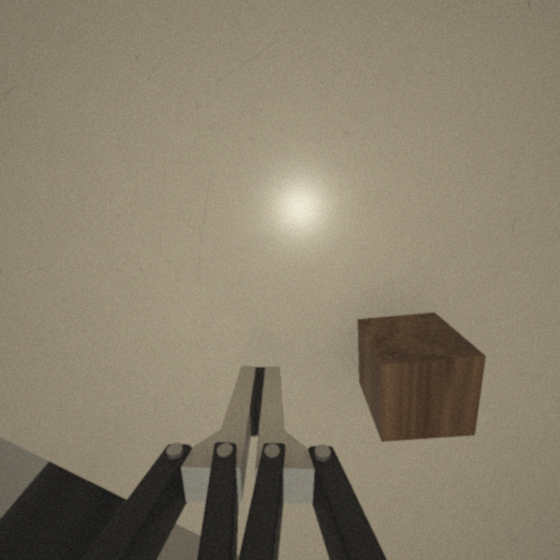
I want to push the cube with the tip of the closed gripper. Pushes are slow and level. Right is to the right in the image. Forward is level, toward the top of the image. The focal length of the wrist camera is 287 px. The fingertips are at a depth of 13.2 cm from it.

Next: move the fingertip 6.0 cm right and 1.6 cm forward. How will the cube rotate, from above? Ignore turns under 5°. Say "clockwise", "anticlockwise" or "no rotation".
clockwise

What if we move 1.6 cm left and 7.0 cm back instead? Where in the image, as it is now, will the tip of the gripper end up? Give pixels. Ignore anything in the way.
(234, 487)

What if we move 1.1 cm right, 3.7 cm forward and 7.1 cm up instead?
(287, 462)

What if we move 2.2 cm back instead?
(261, 416)

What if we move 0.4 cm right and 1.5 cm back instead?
(268, 406)

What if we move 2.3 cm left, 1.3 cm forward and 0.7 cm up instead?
(204, 364)

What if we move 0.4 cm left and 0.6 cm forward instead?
(252, 368)
